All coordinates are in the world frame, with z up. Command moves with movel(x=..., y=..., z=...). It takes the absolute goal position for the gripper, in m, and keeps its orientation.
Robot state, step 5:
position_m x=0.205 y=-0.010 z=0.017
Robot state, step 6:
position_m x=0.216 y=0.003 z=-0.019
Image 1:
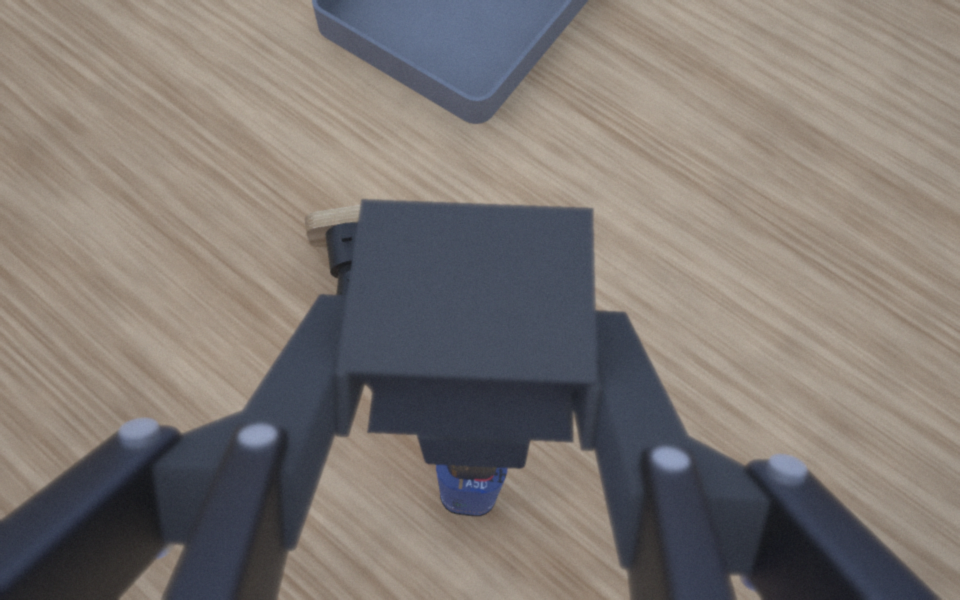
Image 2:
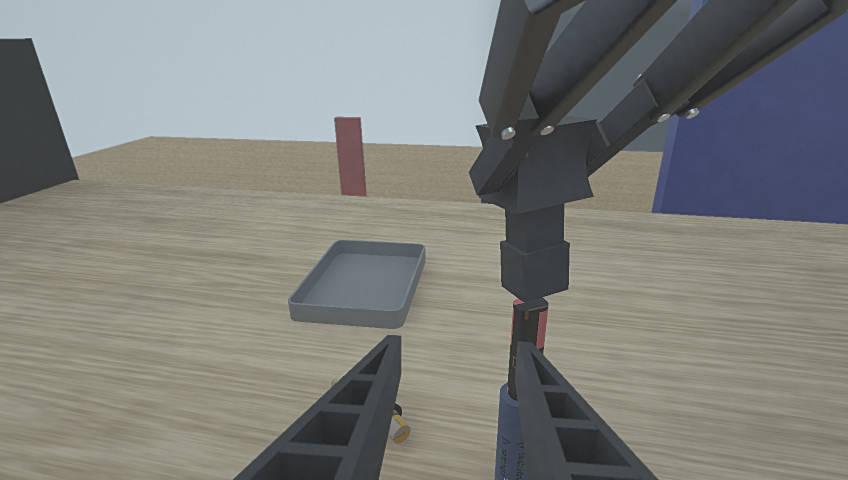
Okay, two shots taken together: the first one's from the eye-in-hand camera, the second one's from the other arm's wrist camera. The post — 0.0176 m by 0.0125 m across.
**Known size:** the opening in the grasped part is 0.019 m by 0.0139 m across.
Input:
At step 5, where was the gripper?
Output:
x=0.205 y=-0.010 z=0.017

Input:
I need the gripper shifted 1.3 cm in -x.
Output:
movel(x=0.203, y=0.003, z=-0.019)
